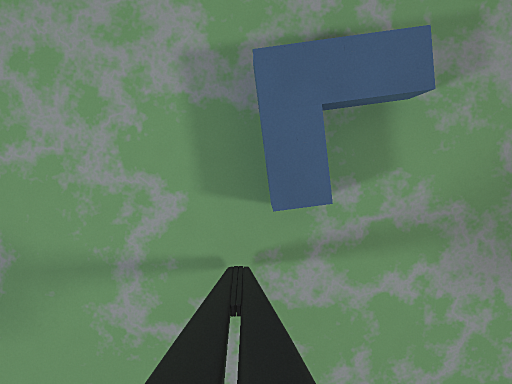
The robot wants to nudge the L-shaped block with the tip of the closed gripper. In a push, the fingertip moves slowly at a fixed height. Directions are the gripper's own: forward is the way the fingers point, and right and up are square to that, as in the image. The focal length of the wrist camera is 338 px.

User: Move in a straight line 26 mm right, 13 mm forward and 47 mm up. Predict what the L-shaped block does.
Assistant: It slides along with almost no turn.

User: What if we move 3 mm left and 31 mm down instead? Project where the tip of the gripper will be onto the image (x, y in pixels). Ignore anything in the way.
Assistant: (235, 322)

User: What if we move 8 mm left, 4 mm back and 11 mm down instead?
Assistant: (223, 294)
